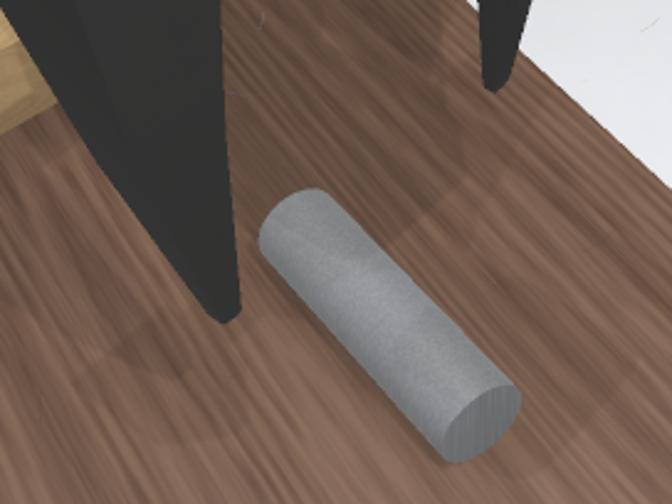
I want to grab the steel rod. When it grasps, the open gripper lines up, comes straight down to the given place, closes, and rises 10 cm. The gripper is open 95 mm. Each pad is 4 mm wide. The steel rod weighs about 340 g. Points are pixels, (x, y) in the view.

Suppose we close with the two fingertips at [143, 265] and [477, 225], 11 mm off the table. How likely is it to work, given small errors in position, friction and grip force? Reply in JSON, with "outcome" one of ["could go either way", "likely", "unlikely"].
{"outcome": "could go either way"}
